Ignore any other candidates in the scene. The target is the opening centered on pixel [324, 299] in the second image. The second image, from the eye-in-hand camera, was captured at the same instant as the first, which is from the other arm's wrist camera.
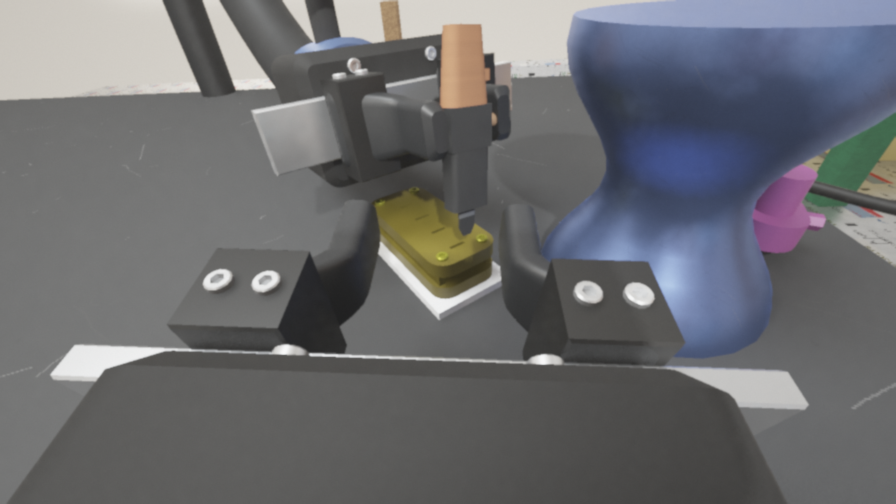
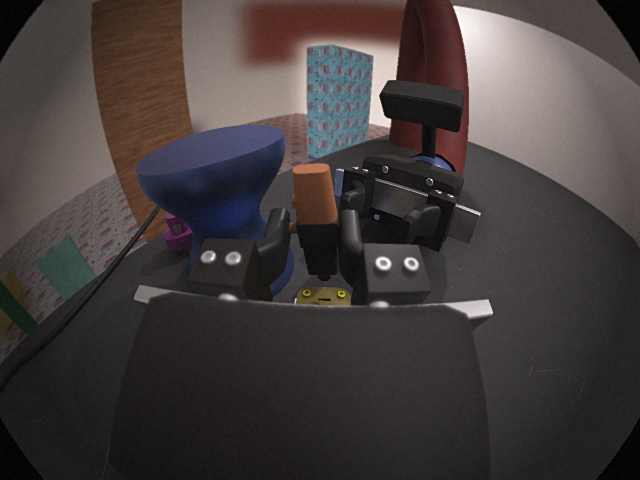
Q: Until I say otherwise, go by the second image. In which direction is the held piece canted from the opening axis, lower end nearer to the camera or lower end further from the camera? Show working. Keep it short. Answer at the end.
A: If it were straight, the held piece would be seen about 40° from end-on
It's seen about 33° from end-on
Its top leans 40 - 33 = 7° nearer to the camera, so its lower end points further from the camera
Answer: Further
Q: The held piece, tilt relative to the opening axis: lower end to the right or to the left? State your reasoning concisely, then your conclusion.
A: Lower end at x=324, y=280
50 mm back along its center line: x=315, y=208
If it were straight, that would be at x=327, y=199
The difference has a component of 11.2 px to the left
At about 2.55 px/mm, that's 11.2 / 2.55 = 4.4 mm
Its top leans asin(4.4 / 50) = 5° that way, so its lower end points to the right
Answer: Right
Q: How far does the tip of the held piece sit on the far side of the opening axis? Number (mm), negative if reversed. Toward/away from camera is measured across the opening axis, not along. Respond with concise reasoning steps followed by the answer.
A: The second image: lower end at x=324, y=280, opening at x=324, y=299
The first image: lower end at x=466, y=234, opening at x=457, y=245
Let g be the gap along the axis, d the offset away from the second image's camera, and s the offset to the right in the second image
s ≈ -0.2 mm
In the second image it looks 10.3 mm out along the axis: 0.58 g + 0.82 d = 10.3
In the first image it looks 3.9 mm out along the axis: 0.81 g - 0.49 d - 0.33 s = 3.9
Solving: g = 8.6 mm, d = 6.5 mm
Answer: +6.5
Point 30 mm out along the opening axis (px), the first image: x=454, y=176
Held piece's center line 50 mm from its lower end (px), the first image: x=463, y=90
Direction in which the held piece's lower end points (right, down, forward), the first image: [0.04, 0.88, 0.48]
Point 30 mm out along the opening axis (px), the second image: x=325, y=261
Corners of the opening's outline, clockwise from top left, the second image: x=317, y=298, x=330, y=298, x=330, y=300, x=317, y=300
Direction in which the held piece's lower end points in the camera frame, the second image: [0.08, 0.69, 0.72]
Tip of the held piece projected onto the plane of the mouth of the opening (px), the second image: x=324, y=290
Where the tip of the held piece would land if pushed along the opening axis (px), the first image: x=467, y=252
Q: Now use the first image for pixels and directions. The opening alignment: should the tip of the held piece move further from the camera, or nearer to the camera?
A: Further
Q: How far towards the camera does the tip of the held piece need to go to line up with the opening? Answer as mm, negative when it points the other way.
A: -5.3
